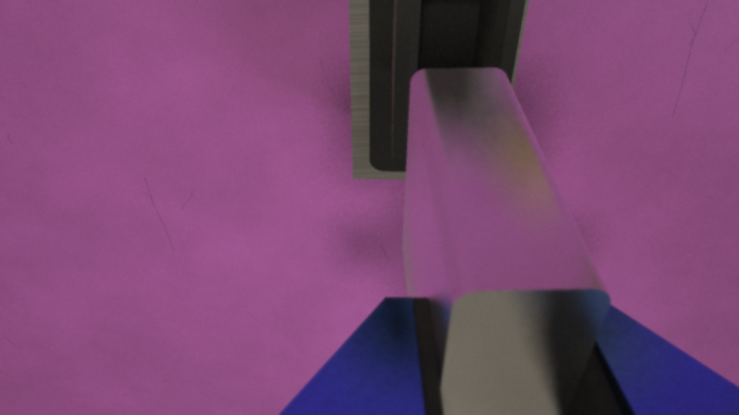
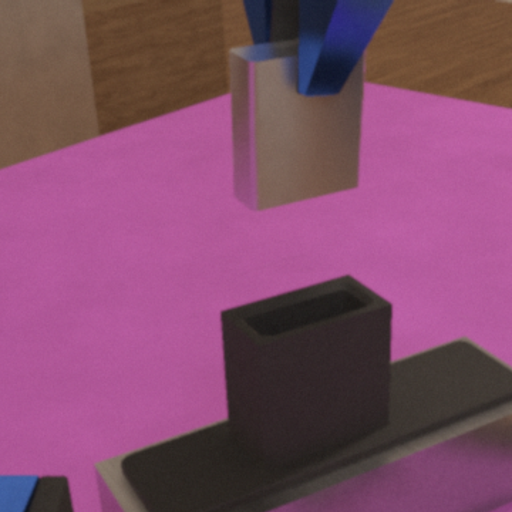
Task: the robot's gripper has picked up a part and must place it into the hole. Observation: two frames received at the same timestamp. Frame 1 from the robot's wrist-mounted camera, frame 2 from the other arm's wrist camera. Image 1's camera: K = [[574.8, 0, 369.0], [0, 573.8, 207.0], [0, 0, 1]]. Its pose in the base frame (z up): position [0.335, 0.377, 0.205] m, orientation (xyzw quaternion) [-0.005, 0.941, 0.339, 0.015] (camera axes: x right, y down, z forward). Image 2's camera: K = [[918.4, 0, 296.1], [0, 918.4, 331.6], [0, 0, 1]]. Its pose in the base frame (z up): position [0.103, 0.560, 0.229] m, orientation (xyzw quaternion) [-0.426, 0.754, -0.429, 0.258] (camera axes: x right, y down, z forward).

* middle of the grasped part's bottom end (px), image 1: [448, 173]
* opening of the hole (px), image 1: [454, 67]
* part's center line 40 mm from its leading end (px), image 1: [499, 391]
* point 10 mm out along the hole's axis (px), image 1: [458, 90]
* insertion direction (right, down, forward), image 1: [0.03, -0.64, 0.77]
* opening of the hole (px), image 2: [306, 307]
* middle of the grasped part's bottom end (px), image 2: [297, 190]
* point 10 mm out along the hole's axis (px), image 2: [306, 279]
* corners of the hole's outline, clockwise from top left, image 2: [241, 313], [344, 283], [370, 301], [264, 334]
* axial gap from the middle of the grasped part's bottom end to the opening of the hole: 37.6 mm
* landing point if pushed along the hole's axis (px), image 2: [299, 302]
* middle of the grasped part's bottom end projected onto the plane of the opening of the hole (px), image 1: [435, 68]

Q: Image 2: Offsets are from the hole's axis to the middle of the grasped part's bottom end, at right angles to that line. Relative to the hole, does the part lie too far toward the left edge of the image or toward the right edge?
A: It lies too far toward the left edge.

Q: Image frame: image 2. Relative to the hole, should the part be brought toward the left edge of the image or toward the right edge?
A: It should be brought toward the right edge.

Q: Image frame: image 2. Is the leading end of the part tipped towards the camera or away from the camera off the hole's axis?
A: away

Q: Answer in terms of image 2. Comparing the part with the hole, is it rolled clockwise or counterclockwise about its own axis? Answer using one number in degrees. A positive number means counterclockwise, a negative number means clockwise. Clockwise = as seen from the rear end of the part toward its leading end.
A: 0

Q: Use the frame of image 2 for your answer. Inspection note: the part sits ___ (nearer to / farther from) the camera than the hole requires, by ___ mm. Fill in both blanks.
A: Farther from, 3.3 mm

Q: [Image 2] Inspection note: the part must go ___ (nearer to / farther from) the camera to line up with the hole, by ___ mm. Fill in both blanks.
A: Nearer to, 3.3 mm

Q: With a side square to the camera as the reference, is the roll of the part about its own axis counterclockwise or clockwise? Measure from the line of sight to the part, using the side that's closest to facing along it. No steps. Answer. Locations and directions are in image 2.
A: counterclockwise

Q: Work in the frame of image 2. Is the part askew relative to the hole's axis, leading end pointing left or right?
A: left
